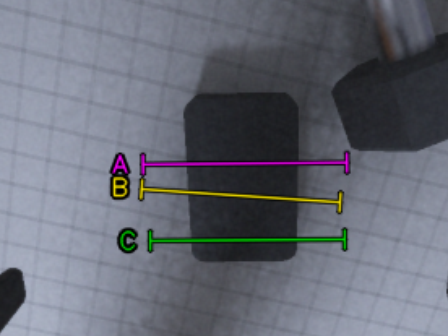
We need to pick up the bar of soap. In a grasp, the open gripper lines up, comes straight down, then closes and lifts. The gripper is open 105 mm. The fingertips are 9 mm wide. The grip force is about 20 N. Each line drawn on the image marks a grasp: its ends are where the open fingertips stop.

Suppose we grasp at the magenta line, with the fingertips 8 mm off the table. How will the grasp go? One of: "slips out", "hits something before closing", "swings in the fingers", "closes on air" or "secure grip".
secure grip
